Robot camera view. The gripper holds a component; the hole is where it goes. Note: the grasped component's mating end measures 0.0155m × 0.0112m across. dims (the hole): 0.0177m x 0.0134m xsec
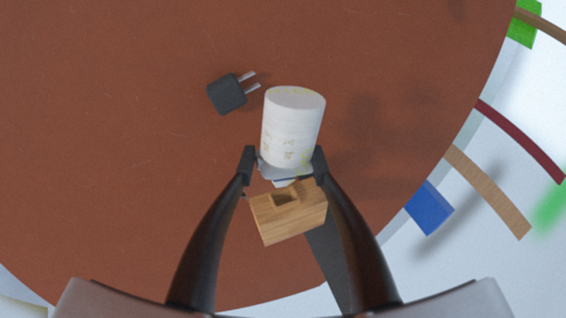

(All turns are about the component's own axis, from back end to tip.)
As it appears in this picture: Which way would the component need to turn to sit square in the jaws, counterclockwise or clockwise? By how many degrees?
Clockwise, 18.5°
